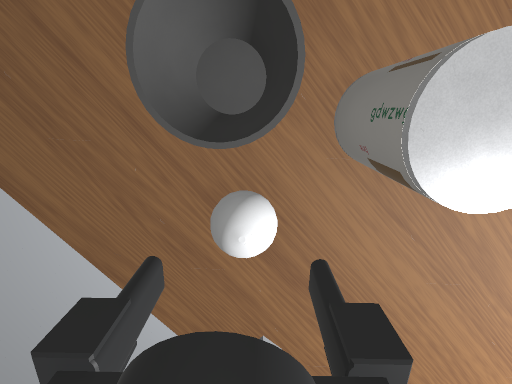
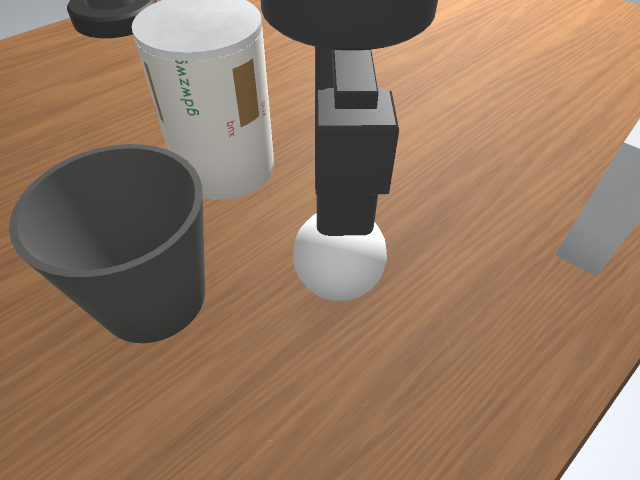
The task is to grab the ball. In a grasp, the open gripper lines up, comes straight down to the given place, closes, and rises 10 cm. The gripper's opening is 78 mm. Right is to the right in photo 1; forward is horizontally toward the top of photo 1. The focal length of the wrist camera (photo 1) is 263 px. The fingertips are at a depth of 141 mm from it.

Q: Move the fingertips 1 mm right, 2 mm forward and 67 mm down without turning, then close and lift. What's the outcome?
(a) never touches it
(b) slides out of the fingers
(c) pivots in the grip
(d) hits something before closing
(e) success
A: e

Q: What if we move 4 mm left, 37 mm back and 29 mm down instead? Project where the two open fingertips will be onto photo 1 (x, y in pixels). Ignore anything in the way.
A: (178, 295) and (292, 297)

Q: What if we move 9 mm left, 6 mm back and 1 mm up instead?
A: (147, 284) and (291, 287)

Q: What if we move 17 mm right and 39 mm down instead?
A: (209, 239) and (323, 241)

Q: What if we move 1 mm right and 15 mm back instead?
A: (169, 296) and (310, 299)

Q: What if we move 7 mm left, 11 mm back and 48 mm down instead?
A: (178, 247) and (286, 249)

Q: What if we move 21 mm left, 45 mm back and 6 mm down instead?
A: (140, 331) and (268, 334)

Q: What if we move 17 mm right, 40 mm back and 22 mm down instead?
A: (207, 305) and (325, 308)

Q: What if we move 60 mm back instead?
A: (174, 358) and (303, 361)
